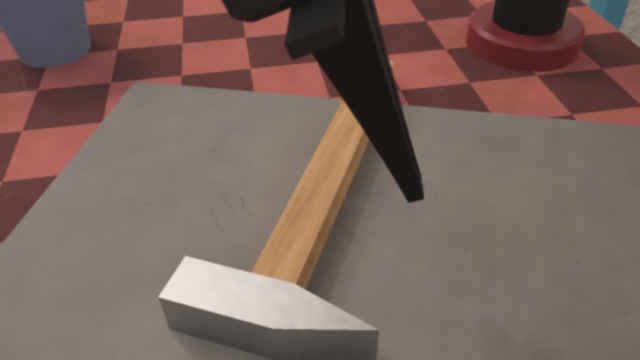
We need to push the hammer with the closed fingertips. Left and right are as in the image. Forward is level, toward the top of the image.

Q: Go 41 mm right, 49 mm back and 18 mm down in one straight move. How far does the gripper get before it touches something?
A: All the way
